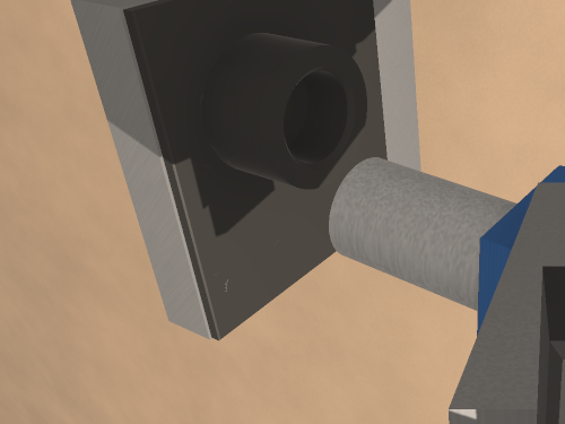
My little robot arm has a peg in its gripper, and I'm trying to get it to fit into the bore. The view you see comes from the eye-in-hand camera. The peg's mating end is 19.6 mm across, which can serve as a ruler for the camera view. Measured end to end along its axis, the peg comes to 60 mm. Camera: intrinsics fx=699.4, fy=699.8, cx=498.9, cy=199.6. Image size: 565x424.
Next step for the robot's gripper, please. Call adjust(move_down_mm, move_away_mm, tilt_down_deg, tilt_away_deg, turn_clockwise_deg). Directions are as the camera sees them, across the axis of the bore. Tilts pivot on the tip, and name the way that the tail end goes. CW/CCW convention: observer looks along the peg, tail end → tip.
adjust(-15.4, 19.1, -3, 0, 0)
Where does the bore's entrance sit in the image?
[321, 118]
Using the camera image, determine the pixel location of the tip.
[364, 207]
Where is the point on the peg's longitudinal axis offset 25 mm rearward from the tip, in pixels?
[478, 249]
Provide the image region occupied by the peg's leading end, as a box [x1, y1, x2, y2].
[328, 157, 396, 256]
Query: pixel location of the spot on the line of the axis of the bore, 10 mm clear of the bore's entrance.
[355, 127]
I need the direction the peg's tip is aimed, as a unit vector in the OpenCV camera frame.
[-0.87, -0.29, 0.41]
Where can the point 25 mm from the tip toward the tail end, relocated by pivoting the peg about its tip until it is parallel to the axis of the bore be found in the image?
[479, 242]
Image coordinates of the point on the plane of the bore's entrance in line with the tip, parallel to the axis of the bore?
[243, 170]
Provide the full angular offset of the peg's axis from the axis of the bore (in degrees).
3°
